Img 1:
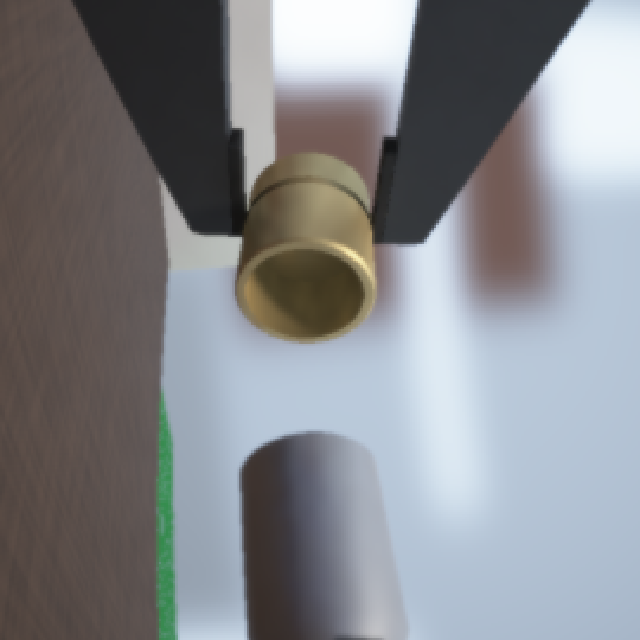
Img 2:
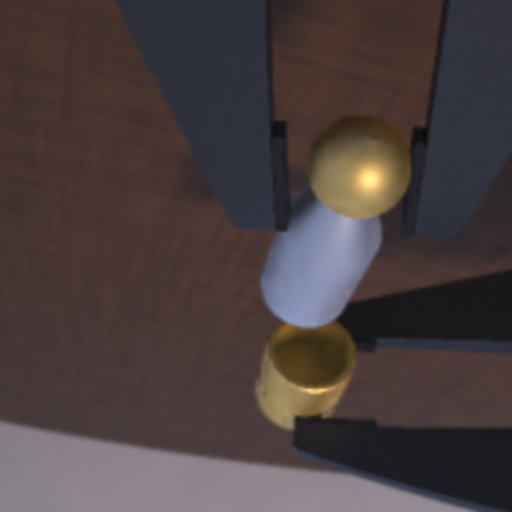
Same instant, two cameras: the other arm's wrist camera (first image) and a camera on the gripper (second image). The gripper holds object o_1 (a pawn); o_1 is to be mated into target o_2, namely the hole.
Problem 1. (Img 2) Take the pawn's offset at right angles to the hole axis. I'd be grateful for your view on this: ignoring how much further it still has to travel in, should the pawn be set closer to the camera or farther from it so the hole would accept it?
farther
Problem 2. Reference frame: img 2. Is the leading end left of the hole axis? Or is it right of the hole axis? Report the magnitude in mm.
left, 5.4 mm
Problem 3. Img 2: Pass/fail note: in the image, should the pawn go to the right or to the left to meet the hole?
To the right
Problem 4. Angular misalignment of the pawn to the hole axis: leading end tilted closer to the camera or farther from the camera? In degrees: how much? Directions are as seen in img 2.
farther, 5°
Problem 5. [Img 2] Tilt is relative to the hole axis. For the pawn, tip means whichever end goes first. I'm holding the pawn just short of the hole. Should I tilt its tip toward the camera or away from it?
Toward the camera.
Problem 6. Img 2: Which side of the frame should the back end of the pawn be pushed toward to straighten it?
Left
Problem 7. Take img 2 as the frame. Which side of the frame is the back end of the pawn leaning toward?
Right
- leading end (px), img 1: (308, 471)
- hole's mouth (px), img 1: (304, 295)
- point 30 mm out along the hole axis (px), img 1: (298, 481)
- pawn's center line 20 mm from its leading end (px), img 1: (326, 625)
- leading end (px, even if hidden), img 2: (304, 287)
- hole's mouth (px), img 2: (312, 349)
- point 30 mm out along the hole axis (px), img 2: (341, 272)
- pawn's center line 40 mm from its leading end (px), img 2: (363, 156)
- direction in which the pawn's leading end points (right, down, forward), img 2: [-0.33, 0.49, 0.81]
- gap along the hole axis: 24.9 mm
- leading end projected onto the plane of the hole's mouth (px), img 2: (285, 350)
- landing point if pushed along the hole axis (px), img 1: (311, 326)
